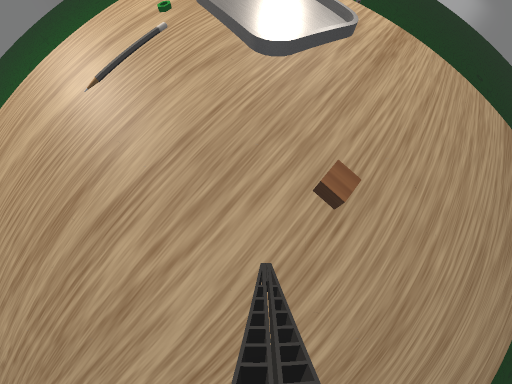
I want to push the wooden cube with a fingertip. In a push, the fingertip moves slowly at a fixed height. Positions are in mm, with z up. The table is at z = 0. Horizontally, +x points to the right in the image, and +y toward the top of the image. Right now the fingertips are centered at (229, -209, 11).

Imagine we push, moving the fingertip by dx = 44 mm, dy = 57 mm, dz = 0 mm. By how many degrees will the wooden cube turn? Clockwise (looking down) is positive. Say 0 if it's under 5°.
17

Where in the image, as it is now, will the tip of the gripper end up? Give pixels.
(323, 187)

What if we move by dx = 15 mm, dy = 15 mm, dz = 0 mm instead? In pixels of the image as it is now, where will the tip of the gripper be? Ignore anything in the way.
(287, 246)

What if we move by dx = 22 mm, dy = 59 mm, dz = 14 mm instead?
(299, 179)

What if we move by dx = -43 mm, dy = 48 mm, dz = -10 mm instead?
(206, 202)

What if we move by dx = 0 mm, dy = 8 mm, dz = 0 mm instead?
(265, 256)

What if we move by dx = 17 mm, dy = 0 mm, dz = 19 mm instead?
(295, 268)
